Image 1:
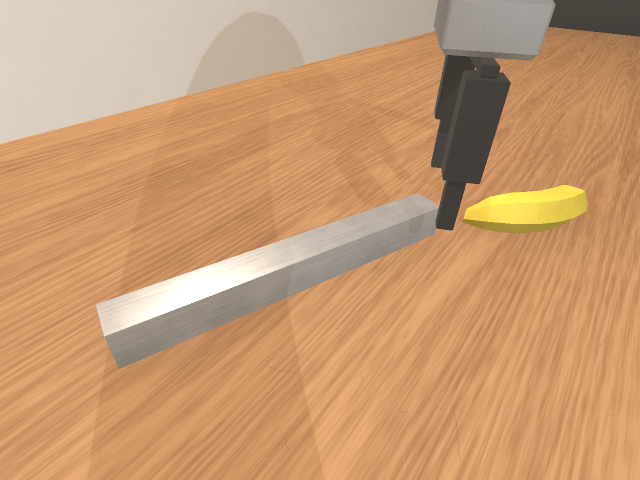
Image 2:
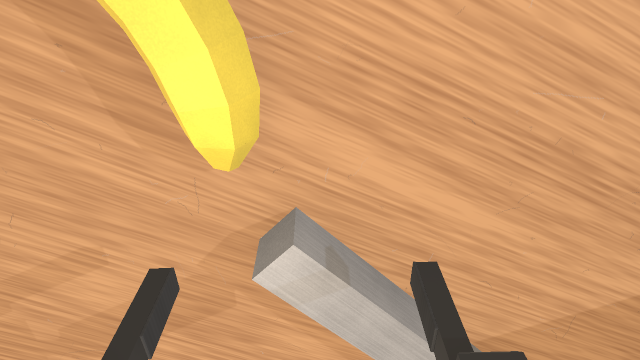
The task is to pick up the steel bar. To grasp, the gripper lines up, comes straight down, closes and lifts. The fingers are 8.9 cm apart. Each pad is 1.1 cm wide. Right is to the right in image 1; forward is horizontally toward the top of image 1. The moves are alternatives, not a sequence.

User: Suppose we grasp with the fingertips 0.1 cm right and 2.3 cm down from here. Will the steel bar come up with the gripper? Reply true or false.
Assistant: false

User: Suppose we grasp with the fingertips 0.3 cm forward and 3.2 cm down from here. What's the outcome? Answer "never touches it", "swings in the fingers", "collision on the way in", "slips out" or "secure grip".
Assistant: slips out

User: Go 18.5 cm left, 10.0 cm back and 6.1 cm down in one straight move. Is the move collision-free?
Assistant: No.

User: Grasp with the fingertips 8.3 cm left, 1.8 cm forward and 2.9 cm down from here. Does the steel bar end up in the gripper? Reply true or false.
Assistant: false

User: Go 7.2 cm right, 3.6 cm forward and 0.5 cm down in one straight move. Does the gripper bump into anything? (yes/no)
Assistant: no

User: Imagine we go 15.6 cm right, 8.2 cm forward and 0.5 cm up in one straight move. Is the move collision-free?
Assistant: Yes

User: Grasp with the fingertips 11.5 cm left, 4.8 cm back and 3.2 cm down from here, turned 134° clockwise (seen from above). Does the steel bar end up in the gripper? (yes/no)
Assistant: yes

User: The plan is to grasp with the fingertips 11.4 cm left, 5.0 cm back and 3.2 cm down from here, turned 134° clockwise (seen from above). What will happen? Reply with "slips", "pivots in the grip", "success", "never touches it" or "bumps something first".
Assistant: success
